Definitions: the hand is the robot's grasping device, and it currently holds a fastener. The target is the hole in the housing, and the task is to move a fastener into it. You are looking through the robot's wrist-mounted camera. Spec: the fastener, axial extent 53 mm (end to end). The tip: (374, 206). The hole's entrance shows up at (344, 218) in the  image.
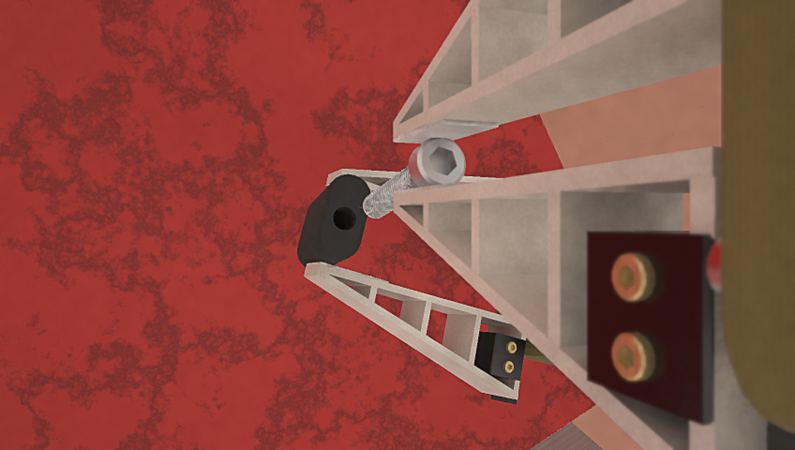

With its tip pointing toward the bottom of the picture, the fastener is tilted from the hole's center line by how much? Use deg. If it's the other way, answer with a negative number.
0
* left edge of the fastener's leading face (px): (362, 205)
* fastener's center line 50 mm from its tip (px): (438, 164)
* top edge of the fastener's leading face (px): (374, 194)
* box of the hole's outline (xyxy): [333, 206, 356, 230]
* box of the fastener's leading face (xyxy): [362, 194, 385, 218]
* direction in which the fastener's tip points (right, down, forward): [-0.34, 0.17, 0.93]
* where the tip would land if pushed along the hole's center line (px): (355, 219)
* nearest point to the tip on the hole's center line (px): (362, 205)
